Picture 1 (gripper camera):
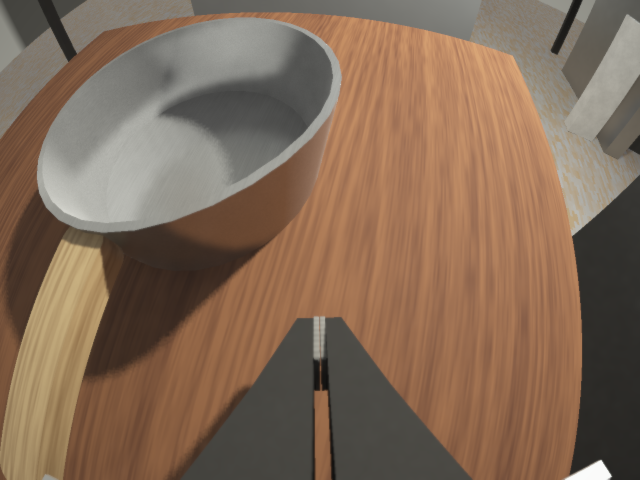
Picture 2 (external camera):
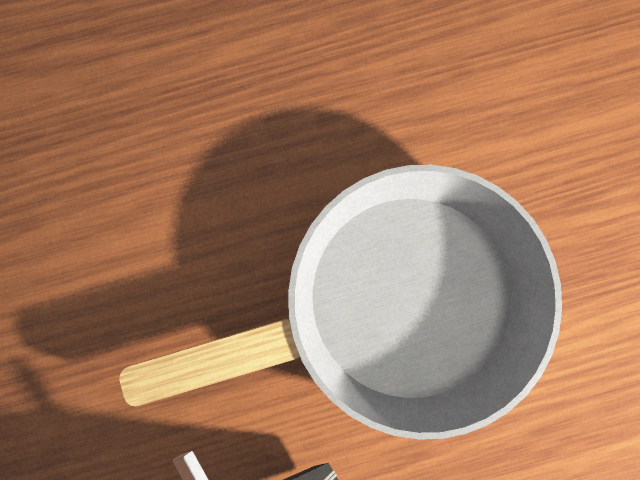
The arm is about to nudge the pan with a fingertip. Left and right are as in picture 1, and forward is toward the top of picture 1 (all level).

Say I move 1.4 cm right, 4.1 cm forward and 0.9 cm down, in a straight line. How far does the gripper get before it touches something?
All the way

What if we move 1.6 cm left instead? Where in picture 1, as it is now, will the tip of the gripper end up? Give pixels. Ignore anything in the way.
(272, 333)
